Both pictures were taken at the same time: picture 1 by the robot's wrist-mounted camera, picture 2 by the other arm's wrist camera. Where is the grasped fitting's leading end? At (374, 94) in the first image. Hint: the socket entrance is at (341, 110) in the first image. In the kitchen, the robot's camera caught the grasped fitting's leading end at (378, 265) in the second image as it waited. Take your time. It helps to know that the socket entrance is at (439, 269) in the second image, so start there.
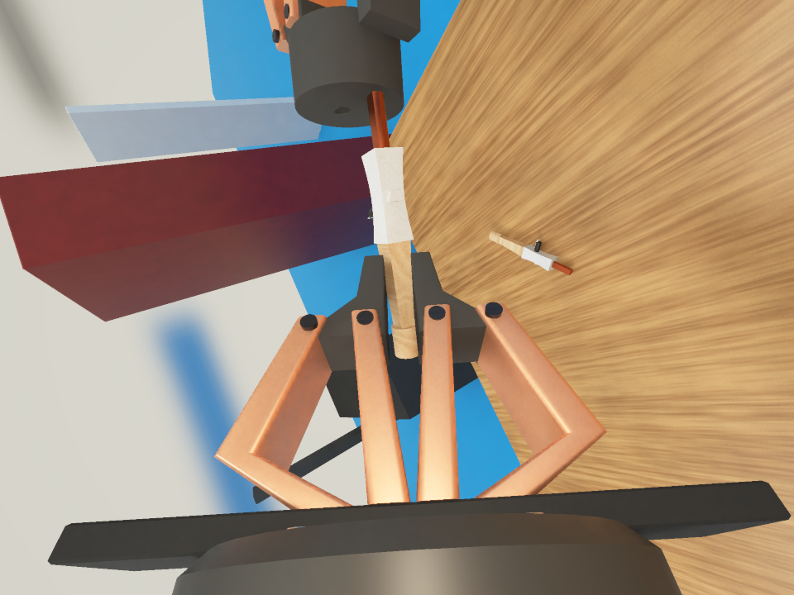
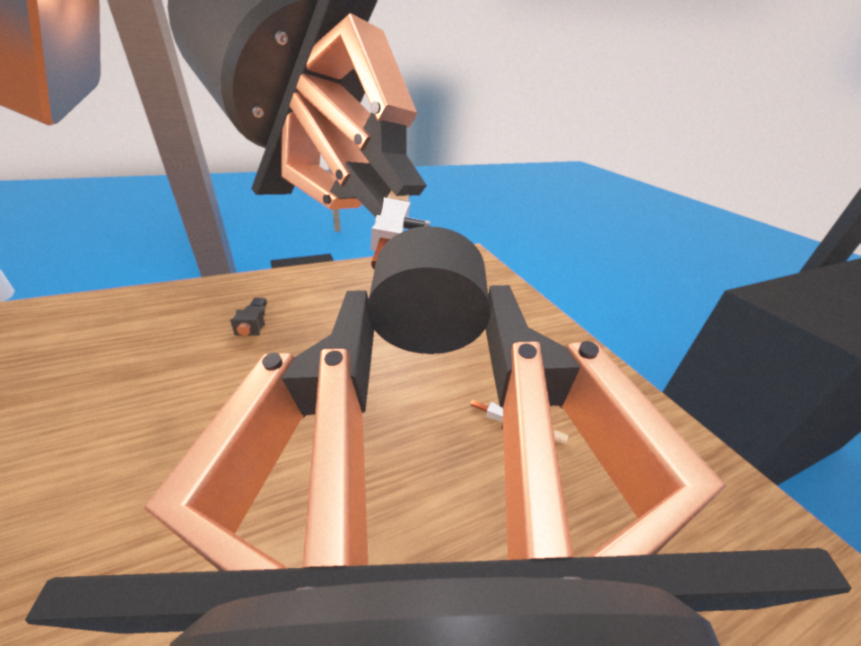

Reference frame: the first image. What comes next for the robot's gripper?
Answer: Swing the grasped fitting's tail end 4° left and 5° closer to the camera, pivoting on its tip. Turn it 10° clockwise, as seen from its tail end. Shift the grasped fitting 10.9 mm left and 17.8 mm farther from the camera. Then guide it straight in.
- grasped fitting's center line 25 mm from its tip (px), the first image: (385, 180)
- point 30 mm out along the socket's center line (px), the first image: (349, 199)
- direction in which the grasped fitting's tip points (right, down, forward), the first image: [-0.13, -0.96, -0.23]
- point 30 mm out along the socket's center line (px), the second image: (440, 221)
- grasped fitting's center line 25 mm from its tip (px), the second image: (389, 231)
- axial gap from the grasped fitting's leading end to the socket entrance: 2.5 mm
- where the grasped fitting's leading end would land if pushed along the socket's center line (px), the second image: (378, 270)
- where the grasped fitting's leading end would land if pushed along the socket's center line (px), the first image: (373, 85)
